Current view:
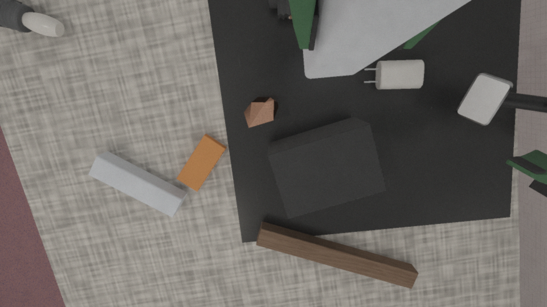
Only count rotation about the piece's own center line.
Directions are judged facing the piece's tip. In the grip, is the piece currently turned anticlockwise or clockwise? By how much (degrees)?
Clockwise, 5°

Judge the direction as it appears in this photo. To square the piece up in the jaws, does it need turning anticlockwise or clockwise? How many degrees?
Clockwise, 5°
